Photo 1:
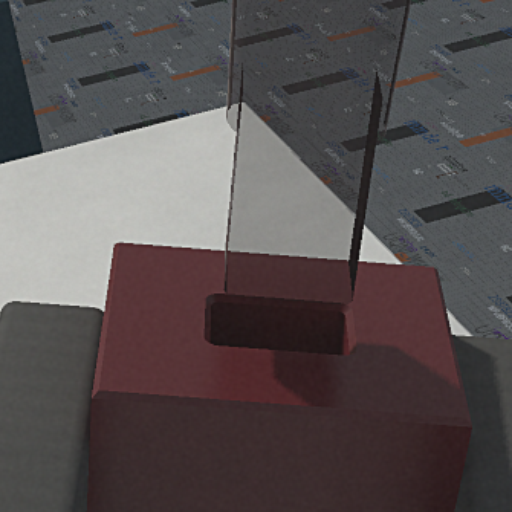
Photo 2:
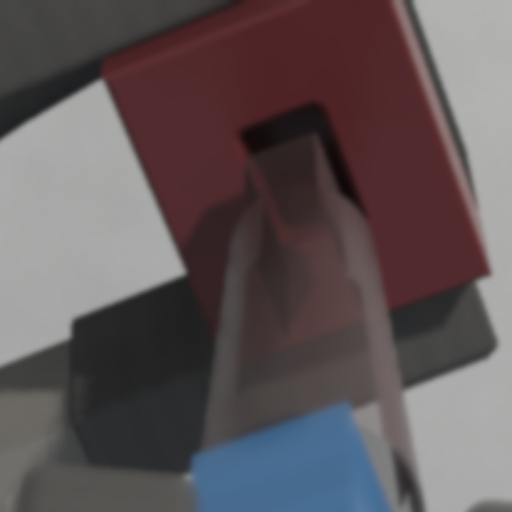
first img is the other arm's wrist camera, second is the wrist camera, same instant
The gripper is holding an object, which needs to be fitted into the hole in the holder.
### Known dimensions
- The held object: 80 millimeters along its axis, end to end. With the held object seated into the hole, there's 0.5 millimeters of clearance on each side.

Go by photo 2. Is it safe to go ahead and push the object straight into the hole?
Yes. It's lined up and straight, so slide it straight in.
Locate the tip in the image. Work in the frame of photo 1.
(286, 281)
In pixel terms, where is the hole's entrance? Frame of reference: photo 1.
(279, 323)
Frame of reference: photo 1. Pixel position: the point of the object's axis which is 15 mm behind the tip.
(312, 68)
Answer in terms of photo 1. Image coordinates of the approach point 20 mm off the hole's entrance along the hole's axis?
(314, 40)
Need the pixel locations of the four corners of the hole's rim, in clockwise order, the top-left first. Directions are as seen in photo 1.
(211, 295), (345, 306), (351, 352), (210, 341)
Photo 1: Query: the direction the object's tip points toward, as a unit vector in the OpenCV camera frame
[-0.08, 0.82, 0.57]
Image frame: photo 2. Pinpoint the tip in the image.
(301, 197)
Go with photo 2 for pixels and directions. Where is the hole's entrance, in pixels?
(300, 179)
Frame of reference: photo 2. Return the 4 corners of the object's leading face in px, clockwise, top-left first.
(247, 158), (314, 132), (354, 235), (288, 260)
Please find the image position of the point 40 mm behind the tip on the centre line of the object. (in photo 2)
(307, 439)
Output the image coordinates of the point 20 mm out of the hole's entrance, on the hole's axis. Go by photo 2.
(304, 284)
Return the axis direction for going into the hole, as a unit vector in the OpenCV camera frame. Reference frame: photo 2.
[0.01, -0.52, 0.85]
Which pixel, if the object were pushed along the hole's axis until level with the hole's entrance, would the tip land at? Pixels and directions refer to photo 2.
(300, 181)
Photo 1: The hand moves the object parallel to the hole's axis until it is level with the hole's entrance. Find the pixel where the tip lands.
(281, 324)
